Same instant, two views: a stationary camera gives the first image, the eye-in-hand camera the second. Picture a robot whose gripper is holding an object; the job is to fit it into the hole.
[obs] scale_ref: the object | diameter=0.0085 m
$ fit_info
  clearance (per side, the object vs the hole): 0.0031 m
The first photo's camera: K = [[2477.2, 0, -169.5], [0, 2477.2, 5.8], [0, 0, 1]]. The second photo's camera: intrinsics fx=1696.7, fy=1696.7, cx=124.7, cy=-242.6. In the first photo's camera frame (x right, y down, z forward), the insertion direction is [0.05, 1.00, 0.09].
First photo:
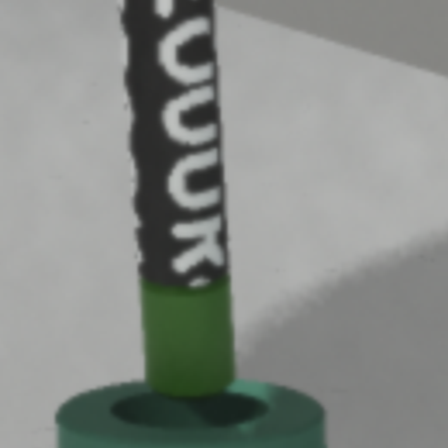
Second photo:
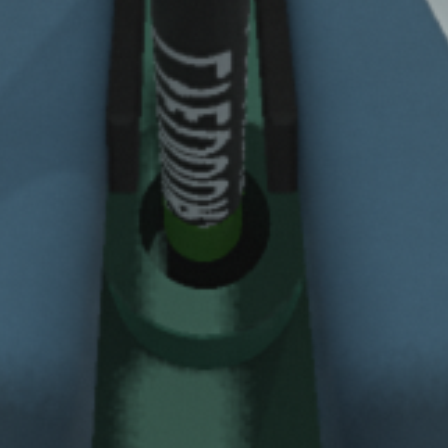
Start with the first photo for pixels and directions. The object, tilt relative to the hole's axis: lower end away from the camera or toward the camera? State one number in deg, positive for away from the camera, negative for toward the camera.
10
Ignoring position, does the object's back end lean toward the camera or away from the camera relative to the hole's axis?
Toward
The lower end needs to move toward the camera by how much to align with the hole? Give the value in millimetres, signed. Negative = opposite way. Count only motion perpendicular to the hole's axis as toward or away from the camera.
0.9
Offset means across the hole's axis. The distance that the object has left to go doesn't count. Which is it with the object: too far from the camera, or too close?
Too far from the camera, 0.9 mm.
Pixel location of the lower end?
(191, 387)
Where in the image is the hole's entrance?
(189, 408)
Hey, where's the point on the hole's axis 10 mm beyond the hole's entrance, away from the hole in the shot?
(185, 303)
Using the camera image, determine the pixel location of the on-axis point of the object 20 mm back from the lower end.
(178, 186)
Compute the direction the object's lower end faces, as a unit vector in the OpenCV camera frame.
[0.10, 0.96, 0.25]
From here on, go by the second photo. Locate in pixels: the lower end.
(203, 226)
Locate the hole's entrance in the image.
(204, 221)
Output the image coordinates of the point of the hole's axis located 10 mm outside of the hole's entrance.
(204, 204)
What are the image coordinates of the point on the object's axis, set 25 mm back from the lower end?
(201, 137)
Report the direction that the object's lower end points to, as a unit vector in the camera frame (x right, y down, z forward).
[0.04, 0.58, 0.82]
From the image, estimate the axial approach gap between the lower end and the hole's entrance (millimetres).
1.8
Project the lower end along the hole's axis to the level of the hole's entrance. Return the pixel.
(203, 229)
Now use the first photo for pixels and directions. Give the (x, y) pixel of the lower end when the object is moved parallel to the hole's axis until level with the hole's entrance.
(192, 406)
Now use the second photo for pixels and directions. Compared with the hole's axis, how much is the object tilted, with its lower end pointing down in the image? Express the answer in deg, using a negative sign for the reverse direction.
10
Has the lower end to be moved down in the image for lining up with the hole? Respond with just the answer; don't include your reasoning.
No
